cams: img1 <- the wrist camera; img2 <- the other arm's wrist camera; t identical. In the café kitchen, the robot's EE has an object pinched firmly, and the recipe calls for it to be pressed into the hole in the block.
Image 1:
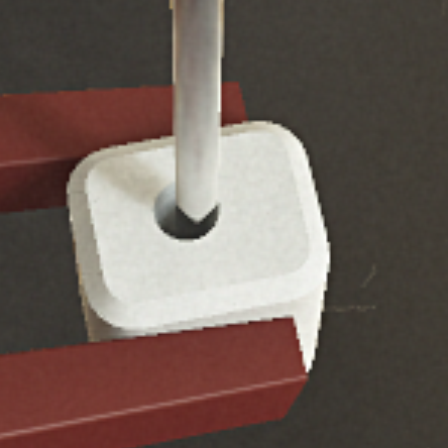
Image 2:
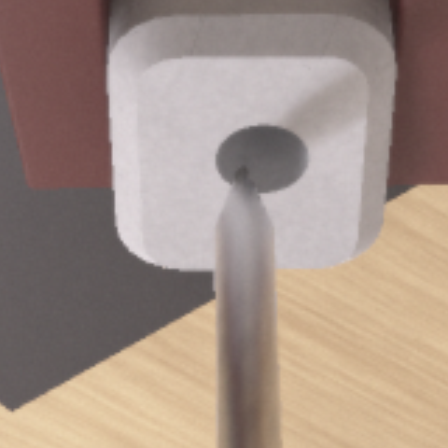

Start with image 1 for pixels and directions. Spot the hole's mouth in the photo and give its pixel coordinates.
(186, 210)
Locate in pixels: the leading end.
(196, 220)
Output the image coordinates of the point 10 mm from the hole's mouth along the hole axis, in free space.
(186, 172)
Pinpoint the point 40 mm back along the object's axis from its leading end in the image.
(197, 50)
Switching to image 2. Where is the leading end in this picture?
(242, 168)
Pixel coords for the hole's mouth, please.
(262, 159)
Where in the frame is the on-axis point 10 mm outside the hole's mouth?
(265, 255)
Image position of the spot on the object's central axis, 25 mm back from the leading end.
(248, 426)
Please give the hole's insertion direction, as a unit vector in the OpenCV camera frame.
[0.01, -0.73, 0.68]
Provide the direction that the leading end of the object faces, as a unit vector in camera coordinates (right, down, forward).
[0.01, -0.73, 0.68]
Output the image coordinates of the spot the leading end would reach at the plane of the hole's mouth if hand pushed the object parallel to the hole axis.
(242, 167)
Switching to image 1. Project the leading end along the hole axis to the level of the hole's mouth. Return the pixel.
(196, 221)
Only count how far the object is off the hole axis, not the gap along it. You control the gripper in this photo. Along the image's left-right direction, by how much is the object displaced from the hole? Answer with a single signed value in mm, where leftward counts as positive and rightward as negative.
-1.1 mm
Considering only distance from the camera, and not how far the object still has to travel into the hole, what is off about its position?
It is too close to the camera
